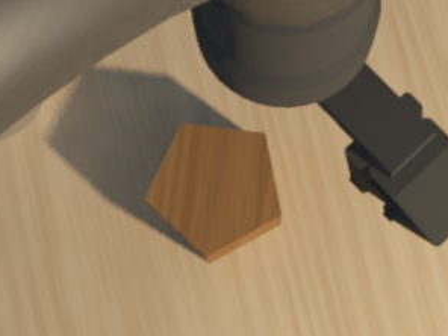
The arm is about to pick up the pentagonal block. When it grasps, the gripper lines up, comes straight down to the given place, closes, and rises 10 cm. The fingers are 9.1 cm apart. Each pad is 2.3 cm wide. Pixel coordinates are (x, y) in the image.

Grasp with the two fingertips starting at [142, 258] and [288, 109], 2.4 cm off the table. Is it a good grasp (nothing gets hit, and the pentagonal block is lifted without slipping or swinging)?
Yes.
